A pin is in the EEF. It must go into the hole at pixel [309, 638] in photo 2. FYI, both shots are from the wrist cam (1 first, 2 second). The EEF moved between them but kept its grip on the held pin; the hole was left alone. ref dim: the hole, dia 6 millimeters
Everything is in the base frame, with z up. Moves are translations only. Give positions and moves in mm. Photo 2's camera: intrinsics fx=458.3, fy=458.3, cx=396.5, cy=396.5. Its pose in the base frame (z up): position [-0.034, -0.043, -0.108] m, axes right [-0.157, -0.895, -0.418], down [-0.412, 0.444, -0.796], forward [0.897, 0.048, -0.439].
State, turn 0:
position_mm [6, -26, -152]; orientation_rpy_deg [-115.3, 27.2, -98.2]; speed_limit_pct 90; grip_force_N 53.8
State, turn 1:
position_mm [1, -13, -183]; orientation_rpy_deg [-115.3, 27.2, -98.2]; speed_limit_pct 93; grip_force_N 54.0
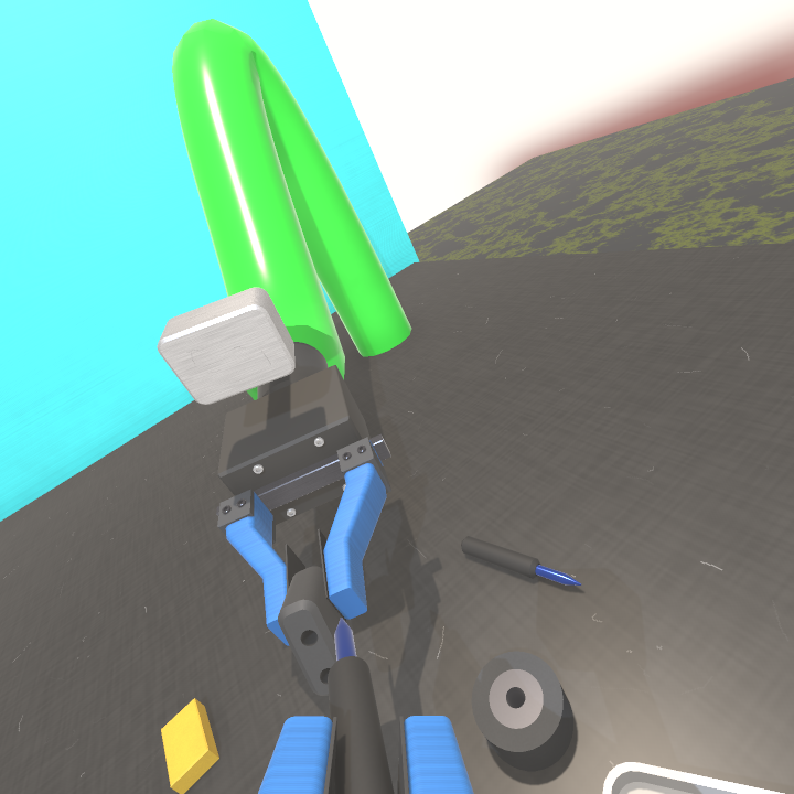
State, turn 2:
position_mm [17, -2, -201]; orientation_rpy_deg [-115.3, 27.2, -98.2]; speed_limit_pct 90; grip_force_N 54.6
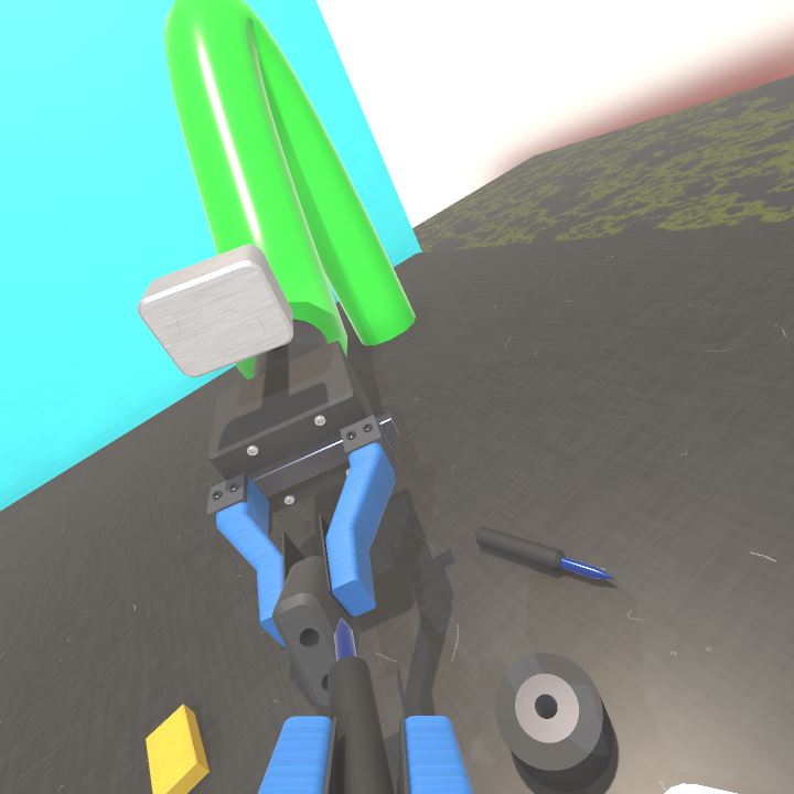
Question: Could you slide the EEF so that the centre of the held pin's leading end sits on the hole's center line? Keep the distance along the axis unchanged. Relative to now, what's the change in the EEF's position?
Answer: [-1, 11, -1]
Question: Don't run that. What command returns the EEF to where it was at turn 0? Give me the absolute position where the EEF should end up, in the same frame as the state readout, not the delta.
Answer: [6, -26, -152]
